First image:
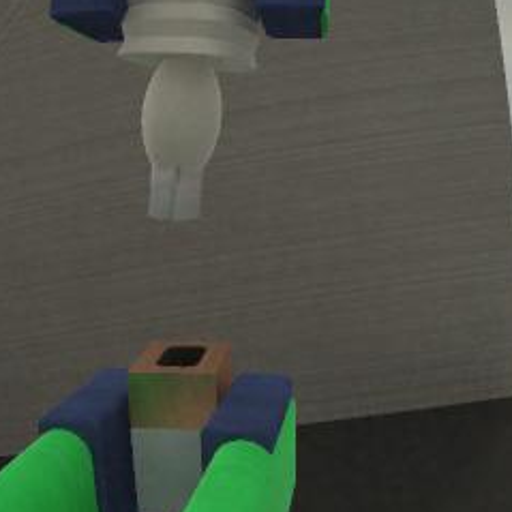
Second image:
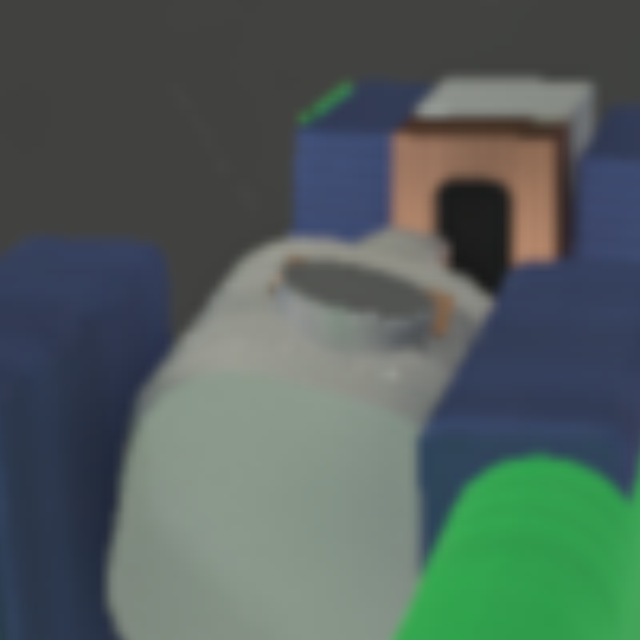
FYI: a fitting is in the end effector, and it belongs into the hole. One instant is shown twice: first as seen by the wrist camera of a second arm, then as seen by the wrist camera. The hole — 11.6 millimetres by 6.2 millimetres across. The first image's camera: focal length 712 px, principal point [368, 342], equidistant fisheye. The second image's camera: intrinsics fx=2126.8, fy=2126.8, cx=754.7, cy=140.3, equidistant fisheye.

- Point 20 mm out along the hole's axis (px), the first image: [179, 229]

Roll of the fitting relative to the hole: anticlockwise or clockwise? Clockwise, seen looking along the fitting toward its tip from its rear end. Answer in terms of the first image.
Clockwise

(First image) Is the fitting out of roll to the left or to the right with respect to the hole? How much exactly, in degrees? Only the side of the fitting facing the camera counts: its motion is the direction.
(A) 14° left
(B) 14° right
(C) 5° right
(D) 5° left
A
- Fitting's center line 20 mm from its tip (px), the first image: [185, 90]
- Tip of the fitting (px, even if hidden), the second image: [403, 295]
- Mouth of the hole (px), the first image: [182, 355]

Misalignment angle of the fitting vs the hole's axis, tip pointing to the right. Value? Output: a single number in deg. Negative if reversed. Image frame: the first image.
-4

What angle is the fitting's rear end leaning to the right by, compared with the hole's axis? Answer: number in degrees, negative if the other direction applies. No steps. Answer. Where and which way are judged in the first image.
4

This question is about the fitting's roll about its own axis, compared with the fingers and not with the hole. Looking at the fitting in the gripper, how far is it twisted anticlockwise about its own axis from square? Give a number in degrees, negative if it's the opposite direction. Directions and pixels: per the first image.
-14
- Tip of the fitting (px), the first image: [174, 218]

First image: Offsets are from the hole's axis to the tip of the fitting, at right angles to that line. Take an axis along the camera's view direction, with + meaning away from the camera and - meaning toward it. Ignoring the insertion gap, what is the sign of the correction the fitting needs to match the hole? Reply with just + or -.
-
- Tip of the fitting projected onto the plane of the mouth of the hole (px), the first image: [177, 351]
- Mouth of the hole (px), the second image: [474, 249]
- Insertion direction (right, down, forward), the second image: [0.05, -0.22, 0.97]
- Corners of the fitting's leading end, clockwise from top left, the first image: [147, 219], [174, 215], [200, 217], [174, 221]
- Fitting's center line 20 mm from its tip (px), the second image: [361, 387]
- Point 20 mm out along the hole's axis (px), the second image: [426, 323]

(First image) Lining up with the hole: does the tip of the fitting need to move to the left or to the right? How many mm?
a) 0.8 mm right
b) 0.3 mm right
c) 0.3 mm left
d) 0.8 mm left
a

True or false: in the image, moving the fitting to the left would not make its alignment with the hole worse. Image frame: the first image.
False
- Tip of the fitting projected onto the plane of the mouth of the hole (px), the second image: [457, 219]
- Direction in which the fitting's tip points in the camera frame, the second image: [-0.02, -0.22, 0.98]
